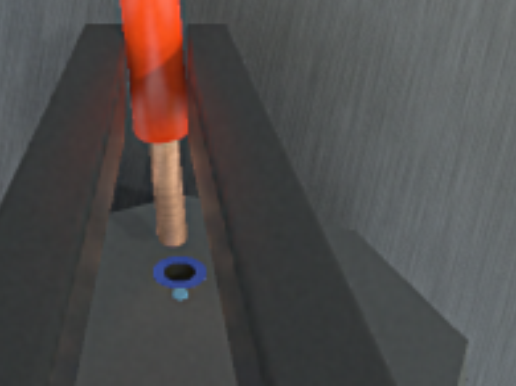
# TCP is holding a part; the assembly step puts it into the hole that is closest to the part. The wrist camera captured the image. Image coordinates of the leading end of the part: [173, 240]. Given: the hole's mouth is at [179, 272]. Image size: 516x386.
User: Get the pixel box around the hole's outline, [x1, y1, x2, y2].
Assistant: [163, 262, 195, 282]

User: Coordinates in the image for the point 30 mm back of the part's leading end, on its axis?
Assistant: [154, 48]

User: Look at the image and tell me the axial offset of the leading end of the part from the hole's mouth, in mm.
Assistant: 3 mm

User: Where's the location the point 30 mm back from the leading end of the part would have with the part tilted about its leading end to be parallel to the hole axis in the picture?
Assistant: [170, 41]

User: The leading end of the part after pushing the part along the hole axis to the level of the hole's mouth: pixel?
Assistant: [173, 261]

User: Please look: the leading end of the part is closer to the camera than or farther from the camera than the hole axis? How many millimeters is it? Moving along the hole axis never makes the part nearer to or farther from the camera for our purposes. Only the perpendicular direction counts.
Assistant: farther, 3 mm

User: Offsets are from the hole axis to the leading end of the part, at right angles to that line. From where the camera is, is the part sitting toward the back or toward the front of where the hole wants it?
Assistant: back

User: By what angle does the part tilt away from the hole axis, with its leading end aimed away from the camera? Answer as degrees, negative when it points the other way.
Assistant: 4

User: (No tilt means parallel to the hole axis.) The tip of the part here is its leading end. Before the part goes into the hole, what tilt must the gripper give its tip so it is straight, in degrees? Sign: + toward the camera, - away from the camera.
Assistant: +4°

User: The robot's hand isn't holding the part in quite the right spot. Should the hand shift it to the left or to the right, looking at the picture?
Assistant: It should shift it to the right.

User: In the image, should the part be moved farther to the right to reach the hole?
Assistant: Yes

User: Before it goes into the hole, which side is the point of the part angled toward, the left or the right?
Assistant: It's angled toward the right.

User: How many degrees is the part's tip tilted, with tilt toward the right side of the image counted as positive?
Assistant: 4°
